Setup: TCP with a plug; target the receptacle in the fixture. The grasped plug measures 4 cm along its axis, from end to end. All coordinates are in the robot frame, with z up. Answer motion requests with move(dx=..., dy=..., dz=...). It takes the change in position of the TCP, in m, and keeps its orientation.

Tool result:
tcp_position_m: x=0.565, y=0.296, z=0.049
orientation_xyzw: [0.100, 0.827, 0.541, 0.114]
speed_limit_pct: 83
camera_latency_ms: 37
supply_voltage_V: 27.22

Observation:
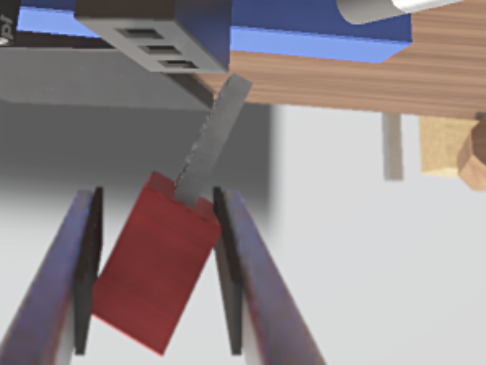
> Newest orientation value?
[0.100, 0.827, 0.541, 0.114]
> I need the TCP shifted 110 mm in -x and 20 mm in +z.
move(dx=-0.110, dy=0.000, dz=0.020)
